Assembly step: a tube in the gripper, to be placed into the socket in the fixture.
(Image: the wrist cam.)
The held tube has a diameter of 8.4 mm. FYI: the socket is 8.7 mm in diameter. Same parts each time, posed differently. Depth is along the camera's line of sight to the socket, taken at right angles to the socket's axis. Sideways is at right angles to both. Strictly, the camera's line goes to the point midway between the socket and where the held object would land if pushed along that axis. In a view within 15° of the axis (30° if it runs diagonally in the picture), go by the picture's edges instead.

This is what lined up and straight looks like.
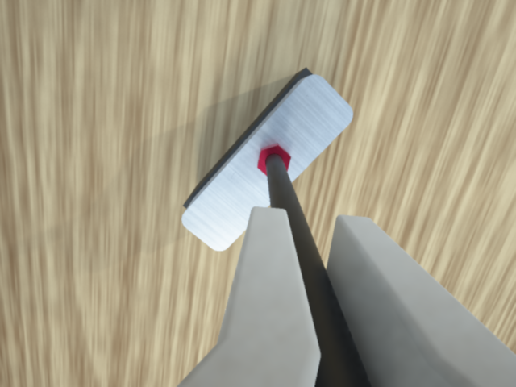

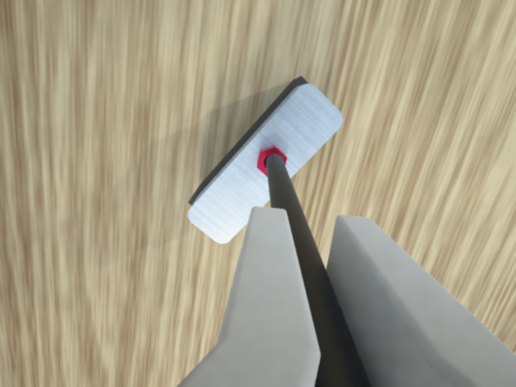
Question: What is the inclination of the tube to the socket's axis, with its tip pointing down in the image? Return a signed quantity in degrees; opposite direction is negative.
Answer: 0
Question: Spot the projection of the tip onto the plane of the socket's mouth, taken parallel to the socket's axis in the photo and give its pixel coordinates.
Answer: (273, 156)
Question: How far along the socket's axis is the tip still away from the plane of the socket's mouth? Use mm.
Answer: Can't tell exactly when looking along the axis: probably 12 to 30 mm. A look from the side would settle it.

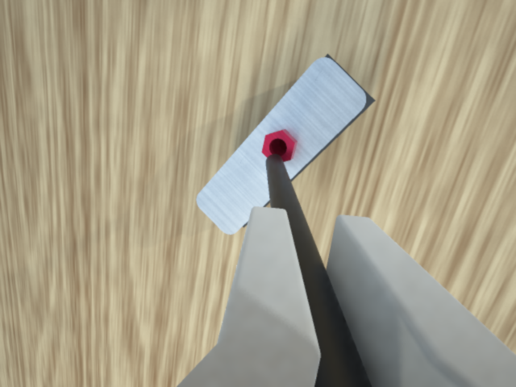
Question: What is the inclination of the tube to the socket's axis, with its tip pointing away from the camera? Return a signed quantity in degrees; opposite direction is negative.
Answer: +13
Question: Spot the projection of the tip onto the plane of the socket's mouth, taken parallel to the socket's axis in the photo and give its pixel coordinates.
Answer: (275, 162)
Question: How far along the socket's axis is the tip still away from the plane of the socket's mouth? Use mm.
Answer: Can't tell exactly when looking along the axis: probably 0 to 14 mm. A look from the side would settle it.

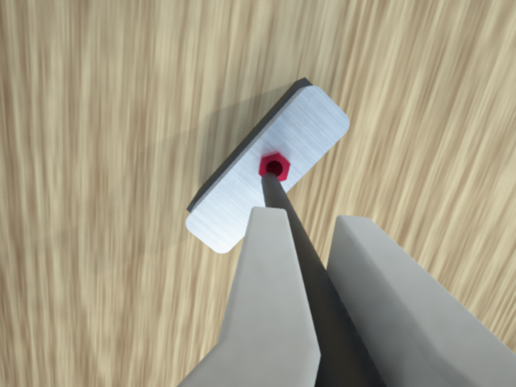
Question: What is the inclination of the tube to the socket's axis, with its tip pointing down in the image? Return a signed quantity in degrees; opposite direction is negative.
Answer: +5
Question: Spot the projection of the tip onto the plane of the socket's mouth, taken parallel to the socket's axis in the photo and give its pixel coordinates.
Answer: (269, 177)
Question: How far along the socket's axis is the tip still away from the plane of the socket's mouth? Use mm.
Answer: Can't tell exactly when looking along the axis: probably 3 to 20 mm. A look from the side would settle it.

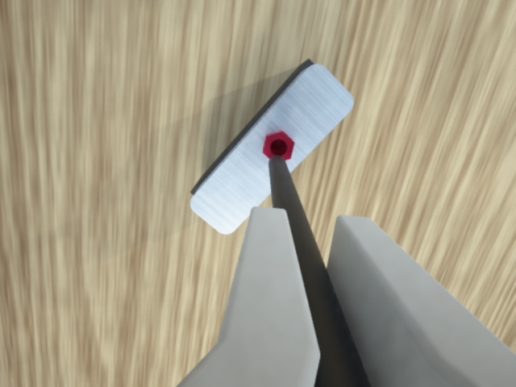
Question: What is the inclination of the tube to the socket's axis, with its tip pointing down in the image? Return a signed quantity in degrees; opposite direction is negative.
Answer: 0
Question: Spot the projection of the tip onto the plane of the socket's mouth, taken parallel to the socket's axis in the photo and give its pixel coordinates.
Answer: (275, 159)
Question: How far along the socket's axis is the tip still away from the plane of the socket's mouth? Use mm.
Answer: Can't tell exactly when looking along the axis: probably 7 to 23 mm. A look from the side would settle it.
